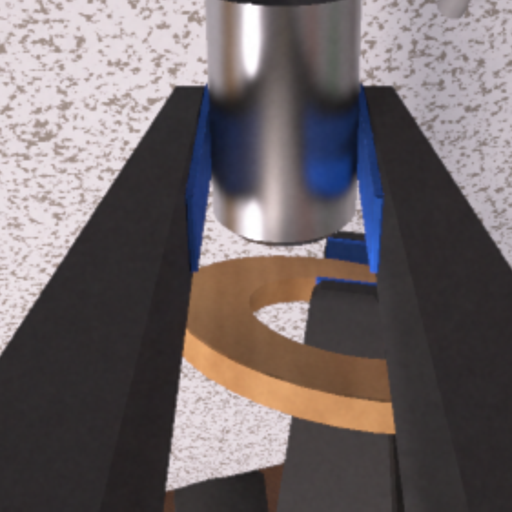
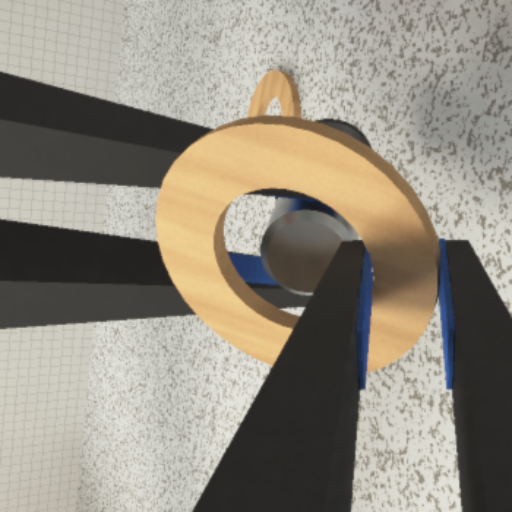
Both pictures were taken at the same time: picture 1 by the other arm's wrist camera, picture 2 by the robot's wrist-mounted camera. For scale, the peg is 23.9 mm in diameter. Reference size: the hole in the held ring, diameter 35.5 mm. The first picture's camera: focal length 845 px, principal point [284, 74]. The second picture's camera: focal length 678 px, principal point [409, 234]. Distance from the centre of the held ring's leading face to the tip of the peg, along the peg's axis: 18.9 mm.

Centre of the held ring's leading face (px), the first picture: [349, 314]
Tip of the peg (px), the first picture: [284, 215]
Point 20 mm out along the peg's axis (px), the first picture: [285, 317]
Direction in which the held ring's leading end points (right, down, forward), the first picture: [0.14, -0.99, -0.09]
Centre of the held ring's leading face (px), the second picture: [300, 252]
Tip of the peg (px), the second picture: [307, 257]
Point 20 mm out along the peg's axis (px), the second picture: [297, 299]
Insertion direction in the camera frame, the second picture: [-0.02, -0.43, 0.90]
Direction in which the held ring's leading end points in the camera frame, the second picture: [0.24, -0.51, 0.83]
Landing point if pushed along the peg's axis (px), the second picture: [310, 216]
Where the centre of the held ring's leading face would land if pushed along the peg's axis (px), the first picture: [351, 217]
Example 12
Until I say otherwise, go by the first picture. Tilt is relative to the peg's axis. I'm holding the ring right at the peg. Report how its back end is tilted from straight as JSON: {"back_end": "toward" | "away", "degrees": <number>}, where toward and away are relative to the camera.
{"back_end": "toward", "degrees": 15}
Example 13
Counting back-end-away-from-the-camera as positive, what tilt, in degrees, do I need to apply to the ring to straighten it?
15 degrees
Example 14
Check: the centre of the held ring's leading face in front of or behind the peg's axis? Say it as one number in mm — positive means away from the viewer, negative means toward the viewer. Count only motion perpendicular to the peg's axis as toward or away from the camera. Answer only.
0
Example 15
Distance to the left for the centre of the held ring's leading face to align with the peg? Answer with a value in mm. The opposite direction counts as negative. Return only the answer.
11
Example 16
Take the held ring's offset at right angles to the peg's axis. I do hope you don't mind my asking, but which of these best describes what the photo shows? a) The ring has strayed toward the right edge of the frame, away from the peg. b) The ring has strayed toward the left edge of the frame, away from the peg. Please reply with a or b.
a
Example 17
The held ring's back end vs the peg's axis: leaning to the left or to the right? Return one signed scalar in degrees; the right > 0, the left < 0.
-8
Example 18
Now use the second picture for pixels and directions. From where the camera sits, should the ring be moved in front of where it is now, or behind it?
behind
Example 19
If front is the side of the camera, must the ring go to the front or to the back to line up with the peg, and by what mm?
To the back, 11 mm.
